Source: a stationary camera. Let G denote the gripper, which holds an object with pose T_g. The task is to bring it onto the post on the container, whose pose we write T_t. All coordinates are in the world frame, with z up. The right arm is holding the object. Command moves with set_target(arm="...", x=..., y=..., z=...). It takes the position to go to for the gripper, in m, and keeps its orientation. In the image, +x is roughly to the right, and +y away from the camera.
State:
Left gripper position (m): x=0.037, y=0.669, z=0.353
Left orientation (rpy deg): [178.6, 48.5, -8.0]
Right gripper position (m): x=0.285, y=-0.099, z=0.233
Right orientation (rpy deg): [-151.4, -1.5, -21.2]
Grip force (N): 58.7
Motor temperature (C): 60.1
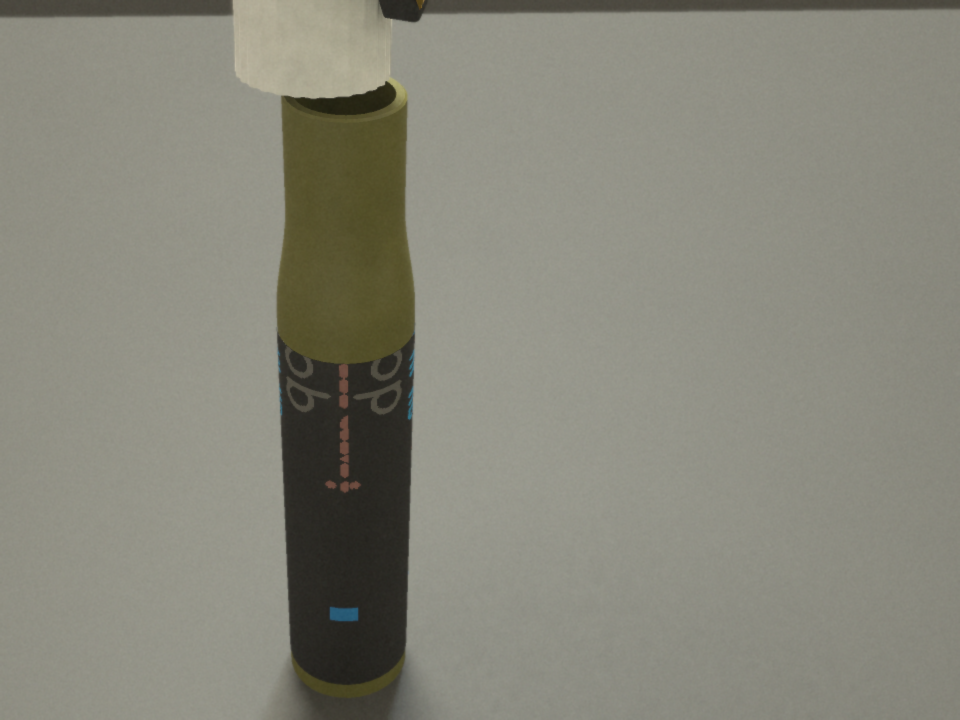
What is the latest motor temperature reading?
60.1 C
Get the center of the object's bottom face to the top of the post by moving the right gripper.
set_target(arm="right", x=0.290, y=-0.101, z=0.231)
